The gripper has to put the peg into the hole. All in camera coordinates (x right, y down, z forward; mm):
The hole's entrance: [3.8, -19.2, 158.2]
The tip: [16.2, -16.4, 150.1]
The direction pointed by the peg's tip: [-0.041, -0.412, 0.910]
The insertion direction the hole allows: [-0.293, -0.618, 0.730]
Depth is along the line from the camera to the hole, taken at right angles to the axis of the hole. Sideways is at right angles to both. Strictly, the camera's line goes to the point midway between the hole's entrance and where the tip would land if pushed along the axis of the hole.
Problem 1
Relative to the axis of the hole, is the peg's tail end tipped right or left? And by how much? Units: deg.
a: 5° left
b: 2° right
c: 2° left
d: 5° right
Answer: a

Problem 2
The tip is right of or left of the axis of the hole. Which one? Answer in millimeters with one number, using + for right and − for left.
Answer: 9.8

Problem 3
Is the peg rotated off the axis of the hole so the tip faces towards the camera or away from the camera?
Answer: away
